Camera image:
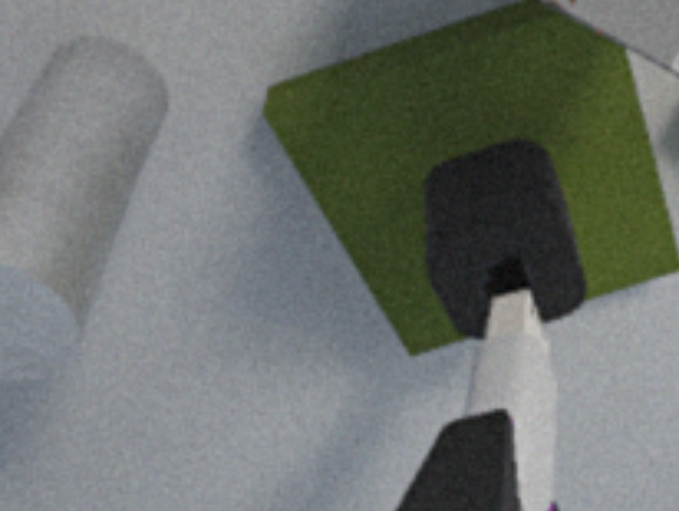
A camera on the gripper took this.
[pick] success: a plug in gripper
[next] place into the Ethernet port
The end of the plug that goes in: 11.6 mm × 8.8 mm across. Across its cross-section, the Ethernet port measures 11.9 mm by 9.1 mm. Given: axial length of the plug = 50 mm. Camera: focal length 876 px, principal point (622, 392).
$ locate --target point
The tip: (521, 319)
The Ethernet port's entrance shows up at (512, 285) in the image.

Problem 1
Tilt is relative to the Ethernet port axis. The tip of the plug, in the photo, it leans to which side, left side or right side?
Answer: right

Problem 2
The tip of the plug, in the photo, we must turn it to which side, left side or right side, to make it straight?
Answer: left

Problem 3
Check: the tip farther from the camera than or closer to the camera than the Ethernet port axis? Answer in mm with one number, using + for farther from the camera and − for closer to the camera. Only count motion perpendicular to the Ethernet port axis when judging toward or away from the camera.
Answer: -1.3

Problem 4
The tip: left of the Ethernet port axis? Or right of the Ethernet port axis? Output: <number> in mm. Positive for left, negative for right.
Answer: -0.9

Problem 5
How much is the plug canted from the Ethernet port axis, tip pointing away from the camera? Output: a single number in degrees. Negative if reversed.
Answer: 6.2

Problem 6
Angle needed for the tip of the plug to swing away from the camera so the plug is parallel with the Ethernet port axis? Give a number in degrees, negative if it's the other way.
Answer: -6.2

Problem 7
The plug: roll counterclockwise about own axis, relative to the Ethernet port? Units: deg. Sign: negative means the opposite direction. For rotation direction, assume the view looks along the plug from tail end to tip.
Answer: 1.2

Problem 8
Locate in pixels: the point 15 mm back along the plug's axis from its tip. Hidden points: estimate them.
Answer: (516, 368)

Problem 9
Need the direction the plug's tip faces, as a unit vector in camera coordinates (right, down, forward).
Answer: [-0.03, -0.62, 0.78]

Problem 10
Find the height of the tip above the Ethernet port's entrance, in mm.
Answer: 12.2

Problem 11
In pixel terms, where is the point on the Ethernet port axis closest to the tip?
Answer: (517, 325)

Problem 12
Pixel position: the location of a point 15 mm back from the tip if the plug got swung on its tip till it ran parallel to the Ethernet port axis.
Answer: (530, 373)

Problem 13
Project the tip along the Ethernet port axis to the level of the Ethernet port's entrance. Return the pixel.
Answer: (515, 279)
